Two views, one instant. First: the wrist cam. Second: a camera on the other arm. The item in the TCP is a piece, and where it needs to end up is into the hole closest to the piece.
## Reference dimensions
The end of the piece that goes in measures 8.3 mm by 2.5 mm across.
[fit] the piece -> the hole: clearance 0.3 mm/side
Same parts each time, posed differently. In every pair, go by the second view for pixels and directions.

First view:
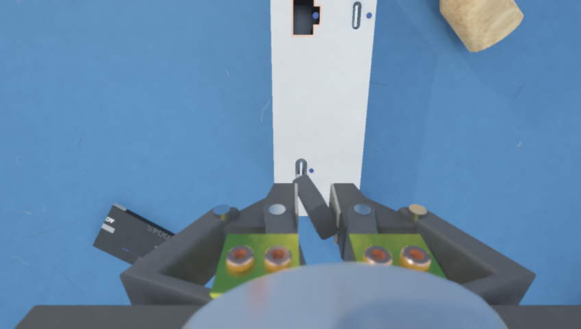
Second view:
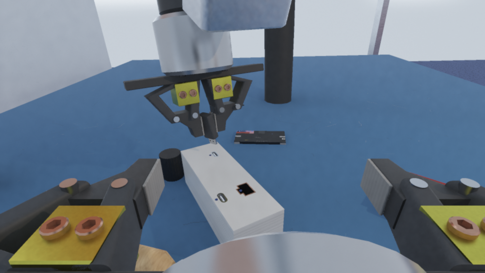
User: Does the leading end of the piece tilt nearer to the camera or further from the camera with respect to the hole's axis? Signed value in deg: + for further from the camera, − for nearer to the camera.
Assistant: +4
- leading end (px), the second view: (213, 143)
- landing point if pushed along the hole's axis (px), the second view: (214, 153)

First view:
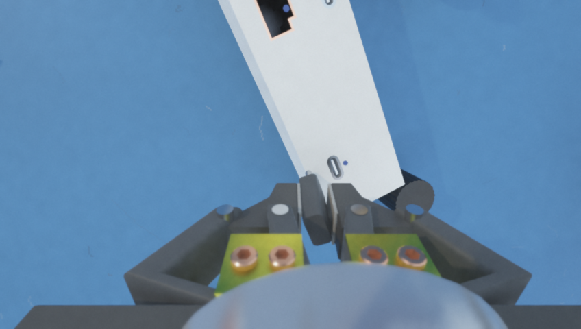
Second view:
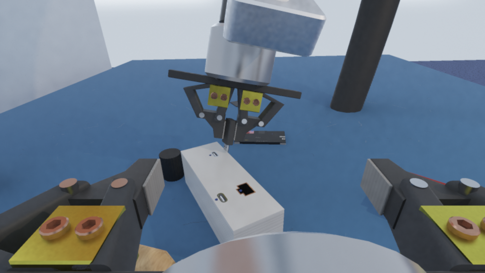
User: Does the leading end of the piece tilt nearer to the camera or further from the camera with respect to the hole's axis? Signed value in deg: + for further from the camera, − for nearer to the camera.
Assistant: -11
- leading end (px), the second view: (226, 150)
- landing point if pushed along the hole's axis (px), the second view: (226, 151)

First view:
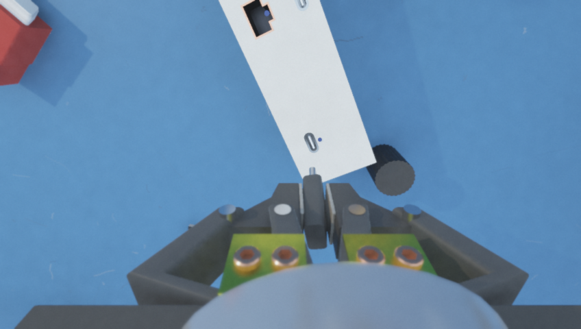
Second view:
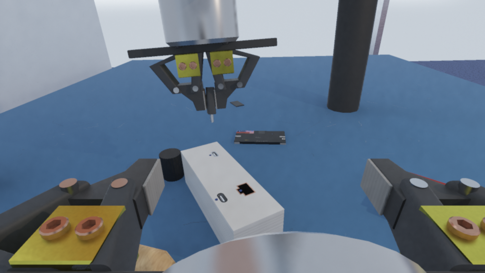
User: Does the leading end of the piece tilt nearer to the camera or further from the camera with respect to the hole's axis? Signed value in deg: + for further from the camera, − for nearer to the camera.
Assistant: -15
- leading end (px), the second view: (212, 121)
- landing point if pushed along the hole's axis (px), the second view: (214, 152)

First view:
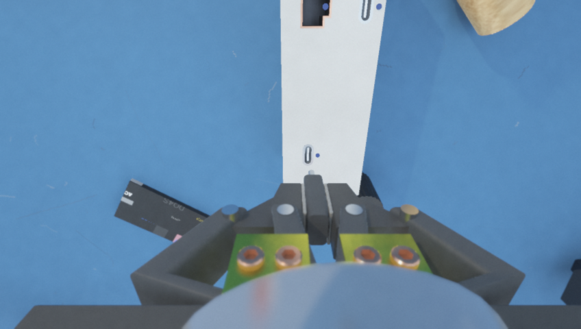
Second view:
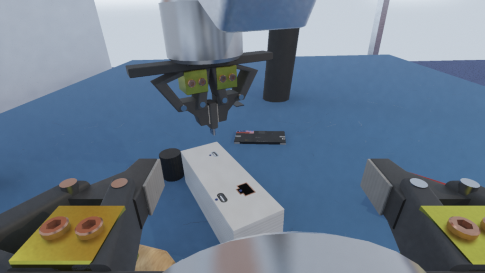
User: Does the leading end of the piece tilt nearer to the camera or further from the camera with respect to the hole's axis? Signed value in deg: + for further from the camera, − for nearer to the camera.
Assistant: 0
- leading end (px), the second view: (212, 133)
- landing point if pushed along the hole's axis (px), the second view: (214, 154)

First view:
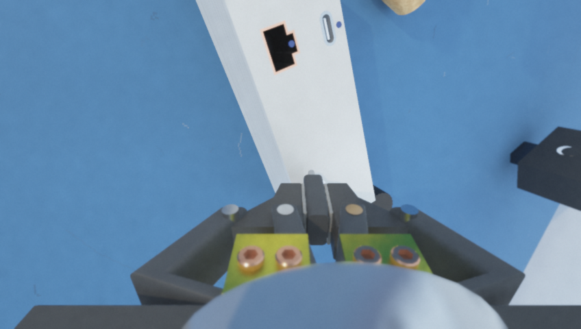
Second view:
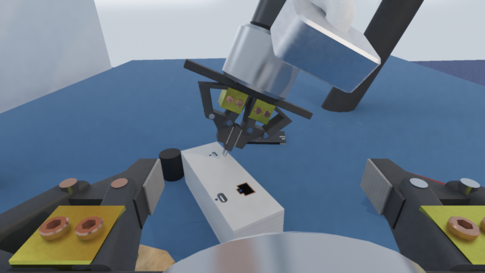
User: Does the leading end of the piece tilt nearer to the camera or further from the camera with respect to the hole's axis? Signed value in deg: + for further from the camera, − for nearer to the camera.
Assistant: -7
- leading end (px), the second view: (224, 154)
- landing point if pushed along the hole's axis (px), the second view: (224, 158)

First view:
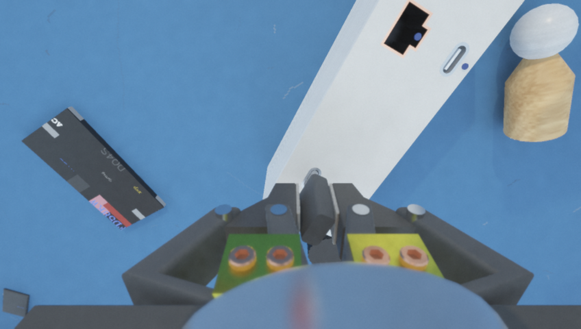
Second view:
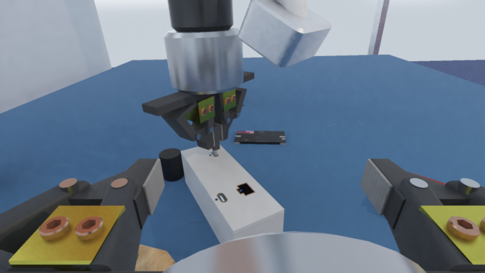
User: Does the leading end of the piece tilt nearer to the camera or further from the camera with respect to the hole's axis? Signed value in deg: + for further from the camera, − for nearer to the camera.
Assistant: 0
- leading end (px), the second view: (215, 153)
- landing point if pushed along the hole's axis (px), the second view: (215, 154)
